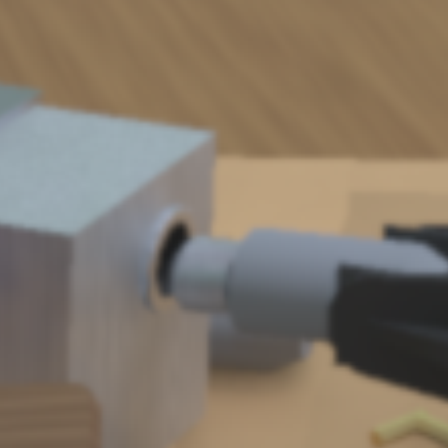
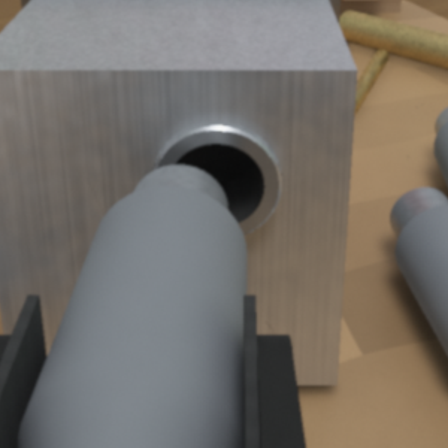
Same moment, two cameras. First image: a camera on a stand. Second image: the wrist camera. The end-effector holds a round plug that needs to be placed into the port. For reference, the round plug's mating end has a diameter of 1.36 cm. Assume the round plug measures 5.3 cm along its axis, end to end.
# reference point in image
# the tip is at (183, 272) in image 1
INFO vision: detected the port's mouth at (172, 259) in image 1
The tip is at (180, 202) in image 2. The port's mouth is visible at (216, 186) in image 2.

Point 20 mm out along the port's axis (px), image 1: (271, 275)
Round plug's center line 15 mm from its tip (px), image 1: (256, 280)
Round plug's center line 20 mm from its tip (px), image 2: (164, 282)
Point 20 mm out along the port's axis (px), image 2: (212, 267)
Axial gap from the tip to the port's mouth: 0.0046 m
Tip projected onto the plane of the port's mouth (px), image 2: (182, 186)
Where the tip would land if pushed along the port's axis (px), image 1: (160, 269)
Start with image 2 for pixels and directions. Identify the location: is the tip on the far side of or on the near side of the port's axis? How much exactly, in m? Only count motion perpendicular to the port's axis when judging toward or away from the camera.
0.0005 m to the far side
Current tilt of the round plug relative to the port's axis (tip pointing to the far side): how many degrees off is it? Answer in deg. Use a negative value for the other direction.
3
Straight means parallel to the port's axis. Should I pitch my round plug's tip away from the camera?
No.
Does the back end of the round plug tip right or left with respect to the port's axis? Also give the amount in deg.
1° left
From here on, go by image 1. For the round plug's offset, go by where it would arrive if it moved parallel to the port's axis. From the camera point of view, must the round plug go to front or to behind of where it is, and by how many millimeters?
To behind, 4.5 mm
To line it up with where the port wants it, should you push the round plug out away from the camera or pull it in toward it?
Push out
